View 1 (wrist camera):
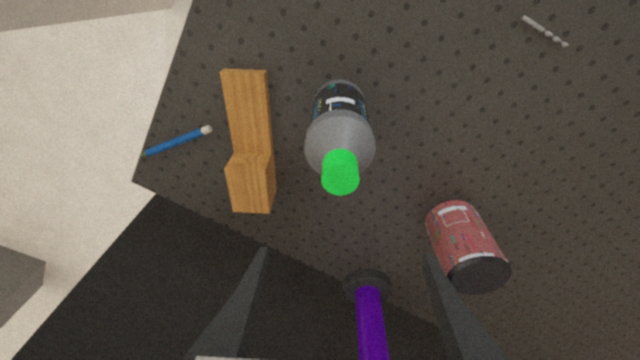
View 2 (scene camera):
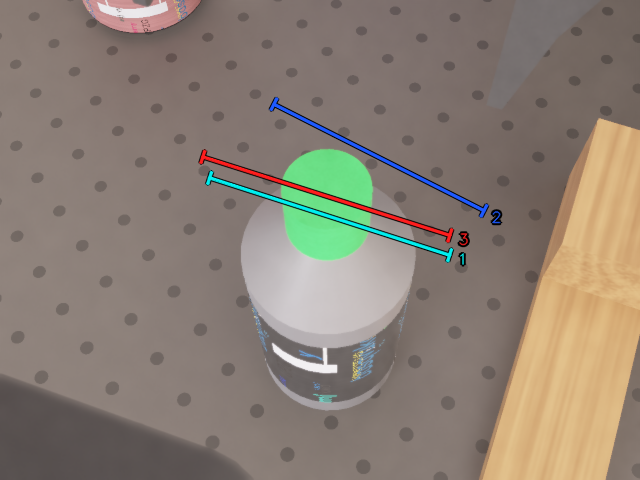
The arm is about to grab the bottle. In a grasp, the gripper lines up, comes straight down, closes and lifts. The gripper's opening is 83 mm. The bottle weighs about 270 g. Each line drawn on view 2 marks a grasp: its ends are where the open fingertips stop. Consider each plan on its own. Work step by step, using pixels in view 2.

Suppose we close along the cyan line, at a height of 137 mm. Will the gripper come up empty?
Open fingertips: (209, 177) and (449, 255)
Way in: clear.
The fingers overlap it by 17 mm from their tips.
Width at the pads: 27 mm
Once gripped, the pads press on it head-on.
Weight: about 270 g
Center of mass: (329, 296), 1 mm horizontally from the middle of where it's gripped
The pads can hold that.
Answer: No

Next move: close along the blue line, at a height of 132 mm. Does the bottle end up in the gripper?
Open fingertips: (273, 104) and (483, 210)
Way in: clear.
Between the pads: nothing. They close 11 mm to the side of it.
Answer: No
